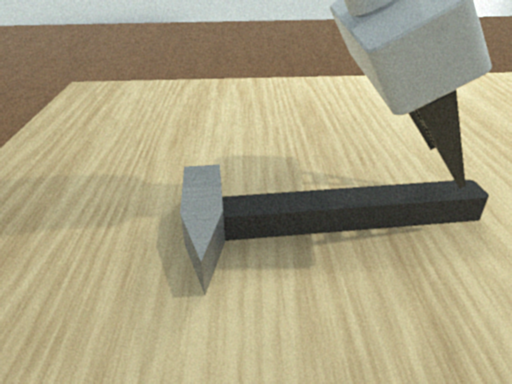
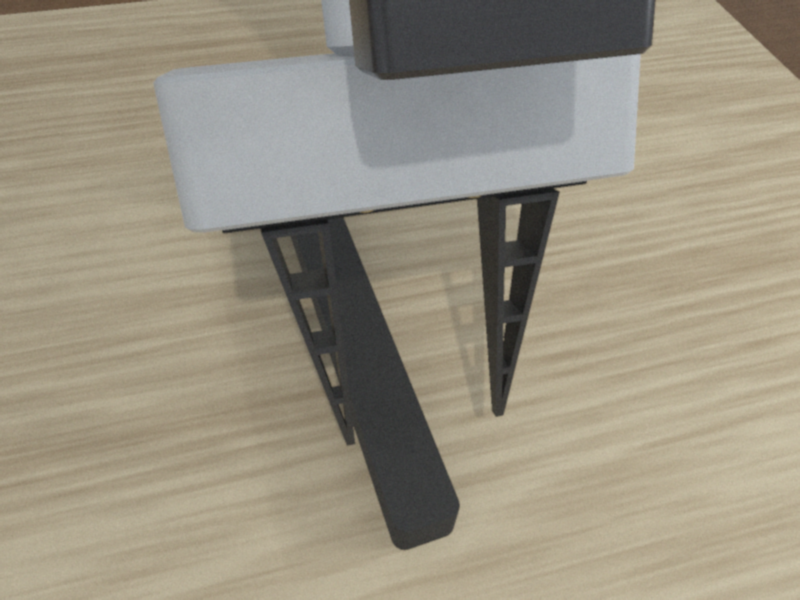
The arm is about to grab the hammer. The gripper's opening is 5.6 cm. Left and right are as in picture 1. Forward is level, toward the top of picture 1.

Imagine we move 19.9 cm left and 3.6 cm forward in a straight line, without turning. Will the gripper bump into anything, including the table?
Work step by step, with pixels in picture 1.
Path of the gripper's tip: (446, 165) to (198, 147)
Height above the table: 4.1 cm to 4.1 cm
Nothing is in the way.
Answer: No
